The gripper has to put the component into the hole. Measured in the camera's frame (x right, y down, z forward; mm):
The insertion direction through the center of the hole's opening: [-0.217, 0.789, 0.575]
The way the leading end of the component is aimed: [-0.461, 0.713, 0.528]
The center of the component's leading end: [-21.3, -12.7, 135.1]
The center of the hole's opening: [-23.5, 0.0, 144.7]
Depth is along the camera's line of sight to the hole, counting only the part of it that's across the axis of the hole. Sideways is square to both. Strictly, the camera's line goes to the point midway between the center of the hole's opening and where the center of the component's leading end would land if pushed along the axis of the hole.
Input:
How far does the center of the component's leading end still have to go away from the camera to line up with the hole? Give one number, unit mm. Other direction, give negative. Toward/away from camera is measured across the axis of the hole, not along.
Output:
0.2
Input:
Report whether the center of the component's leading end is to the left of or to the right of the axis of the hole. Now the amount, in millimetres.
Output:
Left, 1.4 mm
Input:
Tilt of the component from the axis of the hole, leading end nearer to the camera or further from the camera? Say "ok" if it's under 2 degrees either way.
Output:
ok
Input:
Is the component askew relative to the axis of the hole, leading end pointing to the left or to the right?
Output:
Left
